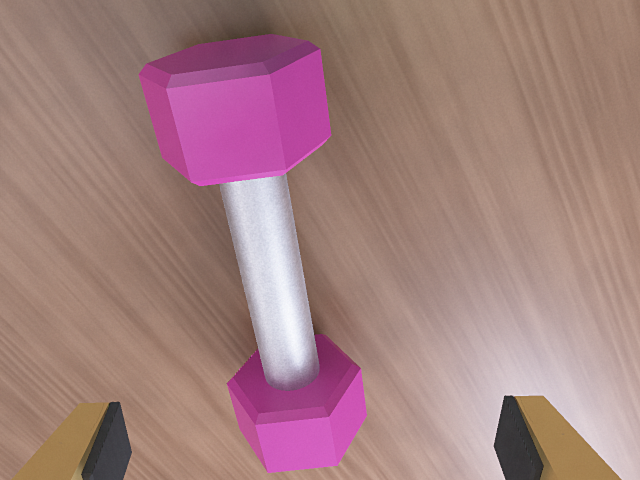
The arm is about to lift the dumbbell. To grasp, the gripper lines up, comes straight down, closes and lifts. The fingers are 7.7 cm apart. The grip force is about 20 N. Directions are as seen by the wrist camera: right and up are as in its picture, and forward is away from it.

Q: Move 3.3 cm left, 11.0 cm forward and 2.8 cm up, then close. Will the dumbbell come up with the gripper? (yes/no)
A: yes

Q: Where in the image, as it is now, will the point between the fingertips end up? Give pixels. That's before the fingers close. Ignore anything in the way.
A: (234, 264)

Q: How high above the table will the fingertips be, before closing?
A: 1.9 cm

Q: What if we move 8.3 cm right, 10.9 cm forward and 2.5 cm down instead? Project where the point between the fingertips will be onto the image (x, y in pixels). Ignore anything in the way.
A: (524, 399)

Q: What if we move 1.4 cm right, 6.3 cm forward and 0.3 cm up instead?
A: (358, 351)
